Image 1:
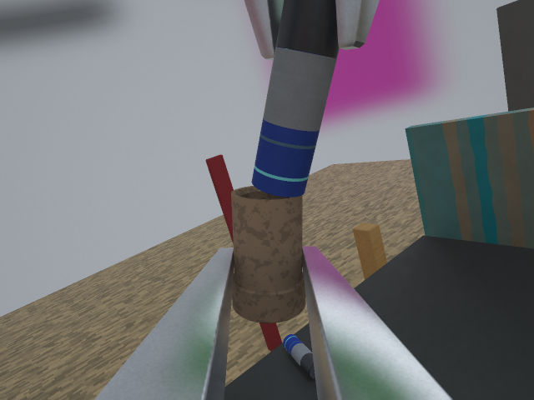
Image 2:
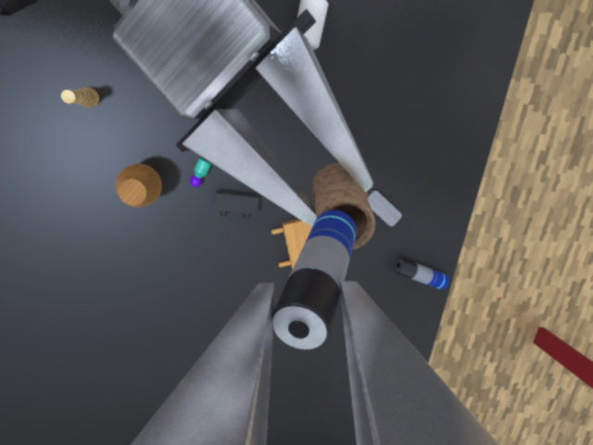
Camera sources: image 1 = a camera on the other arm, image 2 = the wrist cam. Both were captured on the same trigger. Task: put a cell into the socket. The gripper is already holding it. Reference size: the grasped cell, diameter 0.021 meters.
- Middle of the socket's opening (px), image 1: (266,191)
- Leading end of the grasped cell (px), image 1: (278,187)
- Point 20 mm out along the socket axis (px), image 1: (265,141)
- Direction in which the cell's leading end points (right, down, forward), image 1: [-0.18, 0.91, 0.38]
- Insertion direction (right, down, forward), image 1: [0.02, 0.97, 0.24]
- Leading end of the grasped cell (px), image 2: (335,229)
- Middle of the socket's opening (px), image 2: (346,226)
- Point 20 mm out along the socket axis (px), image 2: (350,246)
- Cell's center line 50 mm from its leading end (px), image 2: (312,292)
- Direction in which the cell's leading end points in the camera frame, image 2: [0.26, -0.47, 0.84]
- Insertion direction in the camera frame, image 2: [0.01, -0.46, 0.89]
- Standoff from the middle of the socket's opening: 0.25 cm
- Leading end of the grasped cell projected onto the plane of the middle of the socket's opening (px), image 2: (334,226)
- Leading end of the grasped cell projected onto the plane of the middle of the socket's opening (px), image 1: (278,193)

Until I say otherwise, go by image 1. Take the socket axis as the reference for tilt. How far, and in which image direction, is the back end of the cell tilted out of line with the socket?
11.6° to the right

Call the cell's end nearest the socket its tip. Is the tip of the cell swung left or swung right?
It's swung left.

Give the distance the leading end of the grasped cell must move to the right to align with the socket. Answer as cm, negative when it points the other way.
-0.45

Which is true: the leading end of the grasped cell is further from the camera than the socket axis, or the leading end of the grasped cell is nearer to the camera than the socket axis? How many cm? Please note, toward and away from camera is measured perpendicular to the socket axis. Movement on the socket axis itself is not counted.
Nearer, 0.34 cm

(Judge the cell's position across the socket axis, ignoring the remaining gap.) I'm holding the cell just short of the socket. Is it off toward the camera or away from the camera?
It's off toward the camera.

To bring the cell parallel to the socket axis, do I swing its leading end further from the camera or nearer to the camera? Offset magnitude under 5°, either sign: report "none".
Nearer

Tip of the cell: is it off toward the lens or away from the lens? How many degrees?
Away from the lens, 8.4°
